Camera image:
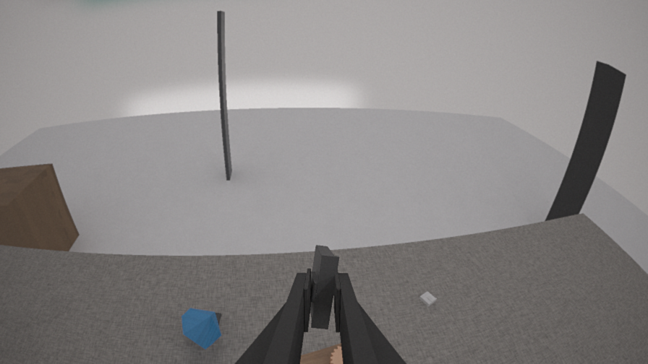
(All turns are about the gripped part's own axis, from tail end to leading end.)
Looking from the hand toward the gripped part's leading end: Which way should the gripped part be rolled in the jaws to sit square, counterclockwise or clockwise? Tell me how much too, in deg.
Counterclockwise, 8°
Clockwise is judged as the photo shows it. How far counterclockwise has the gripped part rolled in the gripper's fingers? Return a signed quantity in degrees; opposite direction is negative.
-8
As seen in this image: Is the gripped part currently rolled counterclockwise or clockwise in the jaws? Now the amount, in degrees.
Clockwise, 8°
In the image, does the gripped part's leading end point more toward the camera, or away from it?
Away
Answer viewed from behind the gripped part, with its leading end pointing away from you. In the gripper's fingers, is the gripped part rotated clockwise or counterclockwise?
Clockwise
